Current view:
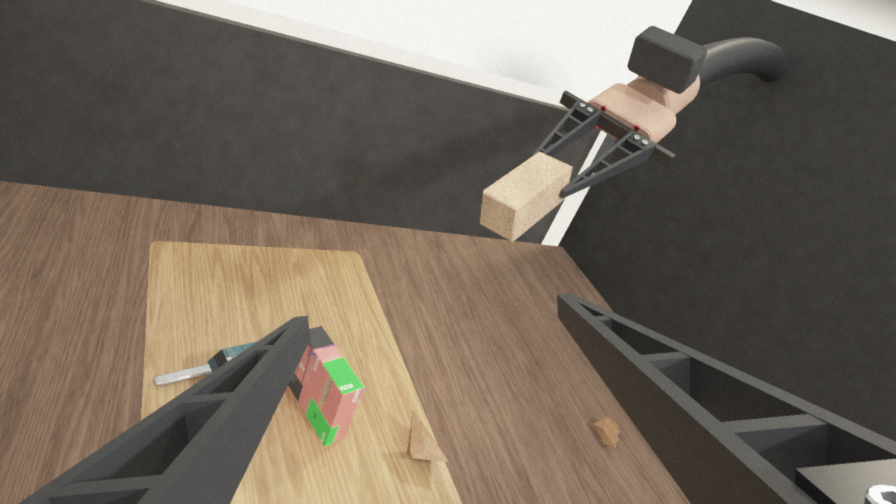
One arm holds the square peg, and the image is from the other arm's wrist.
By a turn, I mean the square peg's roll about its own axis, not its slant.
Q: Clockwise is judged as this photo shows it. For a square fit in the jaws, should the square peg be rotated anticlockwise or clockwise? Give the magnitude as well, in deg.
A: Clockwise, 10 degrees
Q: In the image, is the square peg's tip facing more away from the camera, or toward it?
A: Toward
